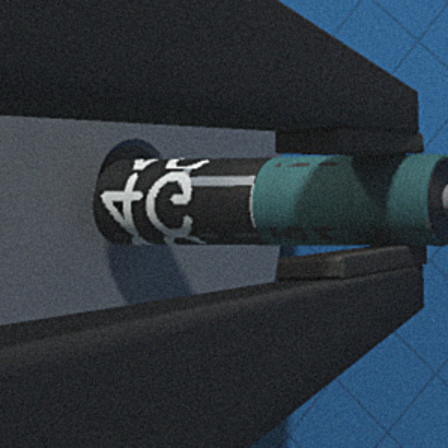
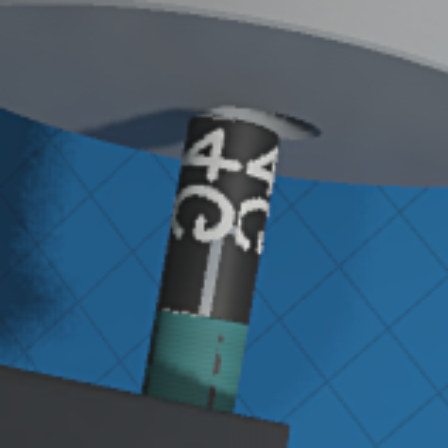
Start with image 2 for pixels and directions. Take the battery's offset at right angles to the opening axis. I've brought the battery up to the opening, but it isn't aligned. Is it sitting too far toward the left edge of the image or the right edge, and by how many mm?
The left edge, 3.0 mm

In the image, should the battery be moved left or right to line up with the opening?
Right

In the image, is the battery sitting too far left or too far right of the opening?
Left

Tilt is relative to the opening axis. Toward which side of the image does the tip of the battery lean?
Right

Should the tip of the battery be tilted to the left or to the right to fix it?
The tip should be tilted to the left.

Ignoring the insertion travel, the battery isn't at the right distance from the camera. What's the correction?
Move it farther from the camera.
